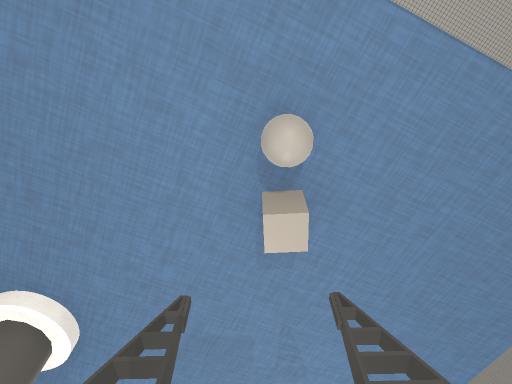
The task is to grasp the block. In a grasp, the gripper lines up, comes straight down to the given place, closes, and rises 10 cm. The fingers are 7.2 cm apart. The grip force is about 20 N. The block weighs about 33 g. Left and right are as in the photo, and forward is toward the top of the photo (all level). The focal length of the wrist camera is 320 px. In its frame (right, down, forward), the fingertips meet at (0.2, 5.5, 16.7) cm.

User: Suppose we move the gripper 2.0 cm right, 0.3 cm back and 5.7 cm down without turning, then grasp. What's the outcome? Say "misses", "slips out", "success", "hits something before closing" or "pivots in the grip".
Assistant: misses
